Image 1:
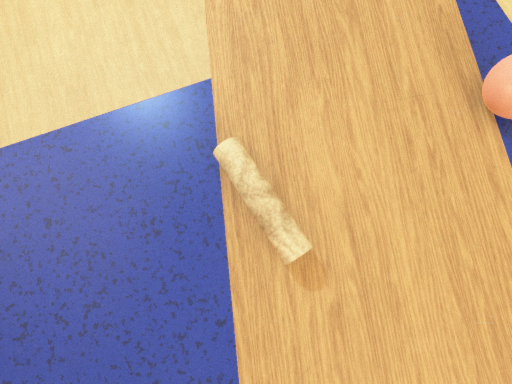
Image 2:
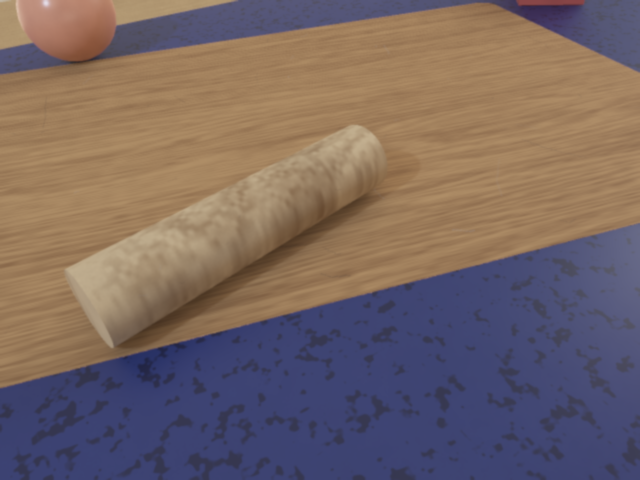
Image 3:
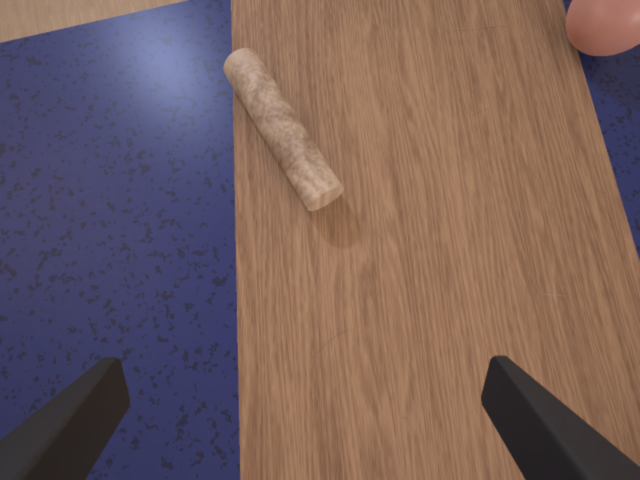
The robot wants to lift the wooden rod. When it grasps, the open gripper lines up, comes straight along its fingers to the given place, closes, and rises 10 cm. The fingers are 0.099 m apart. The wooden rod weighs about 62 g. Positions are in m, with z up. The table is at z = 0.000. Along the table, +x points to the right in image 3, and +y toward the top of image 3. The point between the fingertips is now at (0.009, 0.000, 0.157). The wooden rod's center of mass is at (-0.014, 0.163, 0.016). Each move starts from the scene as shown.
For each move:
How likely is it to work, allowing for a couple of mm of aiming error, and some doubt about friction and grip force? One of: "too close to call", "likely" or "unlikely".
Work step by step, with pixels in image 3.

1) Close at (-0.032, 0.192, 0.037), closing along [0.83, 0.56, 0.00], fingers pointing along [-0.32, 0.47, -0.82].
Open fingertips: (197, 109) and (310, 47)
Their height above the table: 0.037 m
Way in: clear.
Between the pads: nothing. They close 0.001 m short of it.
Answer: unlikely

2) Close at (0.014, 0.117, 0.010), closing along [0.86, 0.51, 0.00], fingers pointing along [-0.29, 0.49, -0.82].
Open fingertips: (259, 217) and (370, 157)
Their height above the table: 0.010 m
Way in: clear.
The fingers overlap it by 0.025 m from their tips.
Width at the pads: 0.030 m
Once gripped, the pads press on it head-on.
Weight: about 62 g
Center of mass: (281, 128)
The pads can hold that.
Answer: likely

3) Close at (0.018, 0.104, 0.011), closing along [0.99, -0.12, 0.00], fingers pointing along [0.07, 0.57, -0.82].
Open fingertips: (257, 194) and (386, 210)
Their height above the table: 0.011 m
Way in: clear.
The fingers overlap it by 0.017 m from their tips.
They meet a corner or a slope.
That's too steep for friction to hold.
Answer: unlikely

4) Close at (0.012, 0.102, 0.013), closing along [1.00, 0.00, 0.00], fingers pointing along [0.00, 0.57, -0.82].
Open fingertips: (248, 203) and (379, 204)
Their height above the table: 0.013 m
Way in: clear.
The fingers overlap it by 0.014 m from their tips.
They meet a corner or a slope.
That's too steep for friction to hold.
Answer: unlikely

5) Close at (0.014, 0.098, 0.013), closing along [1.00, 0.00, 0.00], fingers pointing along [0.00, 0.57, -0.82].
Open fingertips: (250, 207) and (381, 208)
Their height above the table: 0.013 m
Way in: clear.
The fingers overlap it by 0.010 m from their tips.
They meet a corner or a slope.
That's too steep for friction to hold.
Answer: unlikely
